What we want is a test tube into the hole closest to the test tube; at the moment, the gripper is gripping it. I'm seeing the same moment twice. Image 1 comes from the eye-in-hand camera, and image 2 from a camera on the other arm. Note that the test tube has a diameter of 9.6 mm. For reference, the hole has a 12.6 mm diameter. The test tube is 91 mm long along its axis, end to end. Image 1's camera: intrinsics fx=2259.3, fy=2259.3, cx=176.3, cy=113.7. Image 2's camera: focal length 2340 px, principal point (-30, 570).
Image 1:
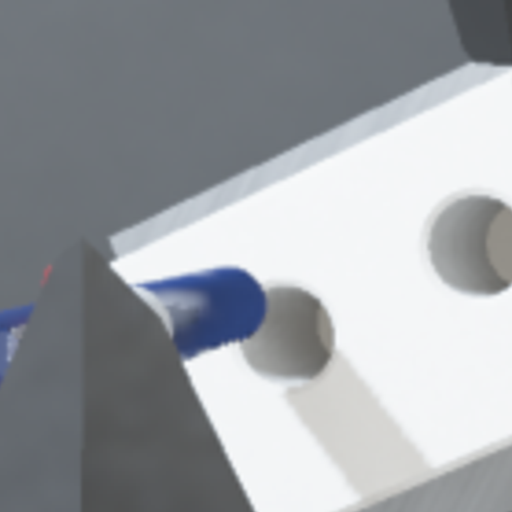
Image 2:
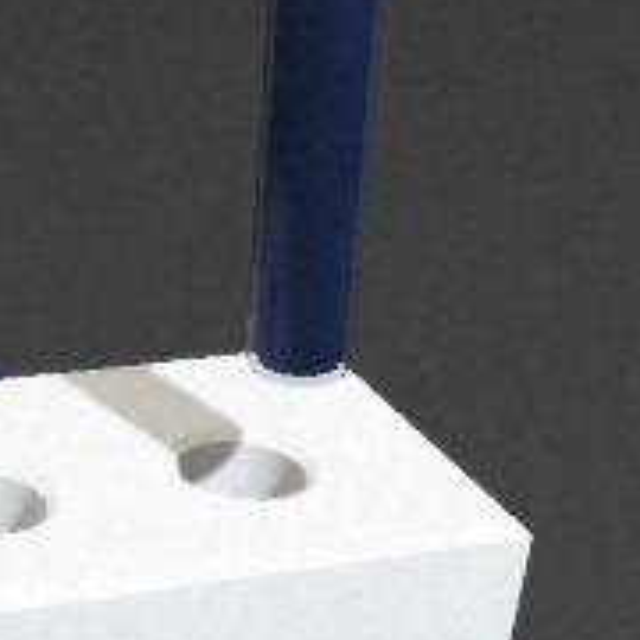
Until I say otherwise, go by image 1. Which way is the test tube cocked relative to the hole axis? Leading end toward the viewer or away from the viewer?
Away

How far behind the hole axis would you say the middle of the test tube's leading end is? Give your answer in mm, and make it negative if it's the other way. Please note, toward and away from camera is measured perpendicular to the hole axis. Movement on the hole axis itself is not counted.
2.6

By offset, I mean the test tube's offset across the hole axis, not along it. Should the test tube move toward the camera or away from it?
toward

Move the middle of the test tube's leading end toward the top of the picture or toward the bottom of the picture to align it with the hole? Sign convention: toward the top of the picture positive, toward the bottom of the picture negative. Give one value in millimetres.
-4.8

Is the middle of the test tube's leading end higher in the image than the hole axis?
Yes
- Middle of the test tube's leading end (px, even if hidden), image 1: (229, 303)
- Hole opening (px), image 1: (284, 335)
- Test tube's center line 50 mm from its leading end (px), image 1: (113, 337)
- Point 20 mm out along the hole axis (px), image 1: (238, 344)
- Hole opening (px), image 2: (242, 463)
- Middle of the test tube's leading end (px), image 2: (297, 368)
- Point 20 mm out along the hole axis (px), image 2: (270, 268)
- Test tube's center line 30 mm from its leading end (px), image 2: (322, 42)
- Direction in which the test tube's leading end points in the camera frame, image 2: [0.00, 0.88, 0.48]
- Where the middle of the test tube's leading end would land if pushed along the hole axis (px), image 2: (279, 488)
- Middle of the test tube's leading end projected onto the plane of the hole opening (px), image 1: (258, 300)

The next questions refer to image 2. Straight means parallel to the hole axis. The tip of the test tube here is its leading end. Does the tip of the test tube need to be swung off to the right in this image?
No.

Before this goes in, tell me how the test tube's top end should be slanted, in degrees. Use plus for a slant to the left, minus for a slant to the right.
-3.8°
